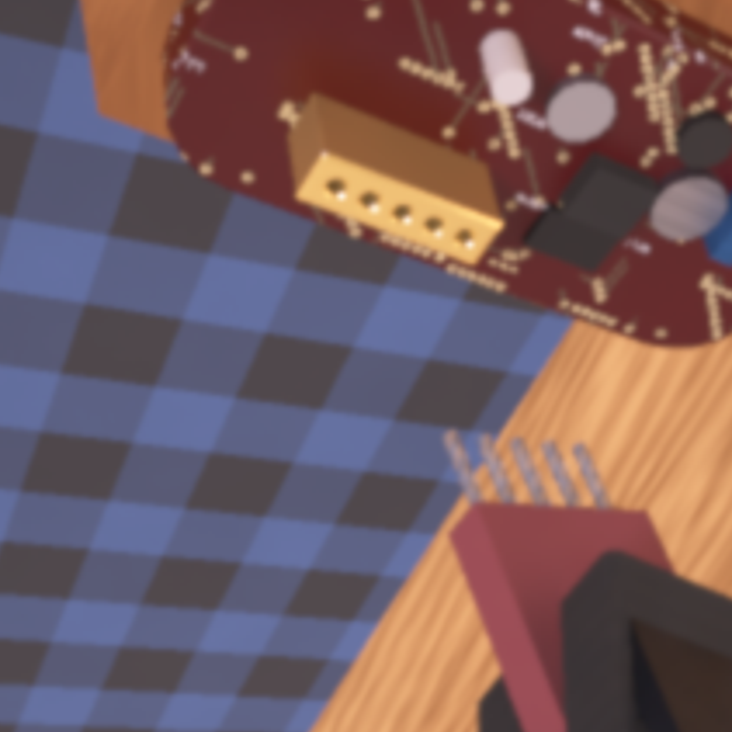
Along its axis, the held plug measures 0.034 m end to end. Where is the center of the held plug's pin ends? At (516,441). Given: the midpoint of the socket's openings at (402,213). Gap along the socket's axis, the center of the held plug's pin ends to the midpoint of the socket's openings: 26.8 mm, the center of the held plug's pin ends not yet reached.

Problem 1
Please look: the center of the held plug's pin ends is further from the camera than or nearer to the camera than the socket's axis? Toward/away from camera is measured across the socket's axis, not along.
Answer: further

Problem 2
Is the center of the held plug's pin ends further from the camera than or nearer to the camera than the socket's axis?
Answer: further

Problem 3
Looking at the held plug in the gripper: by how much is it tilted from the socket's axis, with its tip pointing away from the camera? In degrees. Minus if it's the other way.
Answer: -10

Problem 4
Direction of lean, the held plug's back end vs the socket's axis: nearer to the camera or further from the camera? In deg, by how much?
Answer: further, 10°

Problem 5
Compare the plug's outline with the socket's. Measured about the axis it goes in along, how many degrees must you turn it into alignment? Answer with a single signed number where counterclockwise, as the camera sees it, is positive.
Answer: -2 degrees

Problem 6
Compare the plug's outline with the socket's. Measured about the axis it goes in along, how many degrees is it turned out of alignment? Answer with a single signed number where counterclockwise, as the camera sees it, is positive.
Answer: +2 degrees

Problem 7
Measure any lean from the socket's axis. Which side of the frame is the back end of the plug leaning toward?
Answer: Right

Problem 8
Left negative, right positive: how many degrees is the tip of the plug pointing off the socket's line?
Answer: -8°
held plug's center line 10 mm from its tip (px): (556,535)
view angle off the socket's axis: 40°
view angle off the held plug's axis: 58°
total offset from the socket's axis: 7.2 mm
